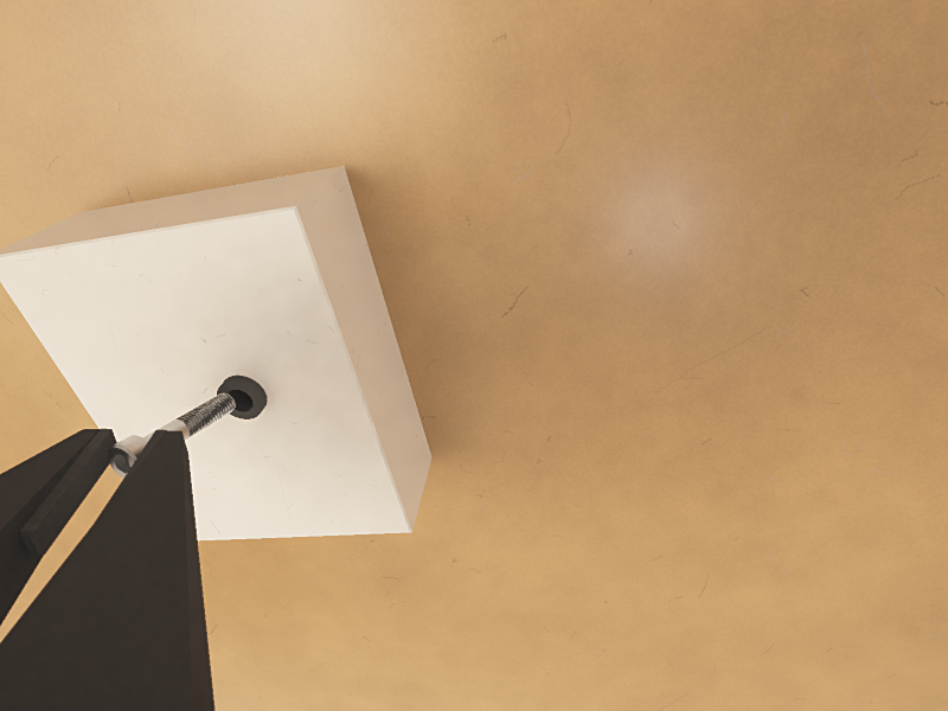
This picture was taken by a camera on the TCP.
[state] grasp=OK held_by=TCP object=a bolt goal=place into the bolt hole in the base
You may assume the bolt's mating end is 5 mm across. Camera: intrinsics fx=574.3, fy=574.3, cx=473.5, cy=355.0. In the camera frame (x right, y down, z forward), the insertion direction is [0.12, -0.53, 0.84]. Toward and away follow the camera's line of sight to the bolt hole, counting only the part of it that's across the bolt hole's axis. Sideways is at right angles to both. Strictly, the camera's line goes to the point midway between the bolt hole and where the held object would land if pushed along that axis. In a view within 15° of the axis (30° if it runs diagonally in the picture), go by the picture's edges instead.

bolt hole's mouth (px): (239, 400)
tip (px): (227, 402)
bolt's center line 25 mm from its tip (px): (137, 454)
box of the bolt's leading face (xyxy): [218, 392, 236, 411]
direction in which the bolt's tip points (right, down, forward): [0.32, -0.34, 0.88]
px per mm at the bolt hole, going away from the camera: 3.1
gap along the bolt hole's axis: 1 mm
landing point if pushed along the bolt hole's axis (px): (229, 400)
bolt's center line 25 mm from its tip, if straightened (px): (167, 478)
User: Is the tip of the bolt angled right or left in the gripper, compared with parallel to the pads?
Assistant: right
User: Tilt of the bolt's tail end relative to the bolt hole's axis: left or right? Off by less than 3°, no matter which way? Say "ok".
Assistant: left
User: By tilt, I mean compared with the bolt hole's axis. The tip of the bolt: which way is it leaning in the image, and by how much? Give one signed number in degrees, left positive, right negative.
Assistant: -16°
